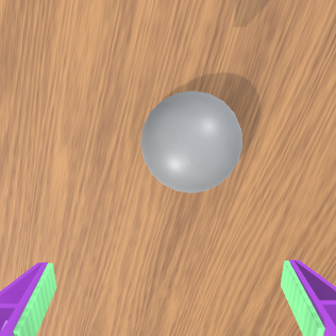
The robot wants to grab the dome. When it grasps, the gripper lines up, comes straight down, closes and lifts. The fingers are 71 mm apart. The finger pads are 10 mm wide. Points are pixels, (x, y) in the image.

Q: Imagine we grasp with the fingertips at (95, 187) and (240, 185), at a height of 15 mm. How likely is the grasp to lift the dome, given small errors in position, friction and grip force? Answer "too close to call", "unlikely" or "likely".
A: unlikely
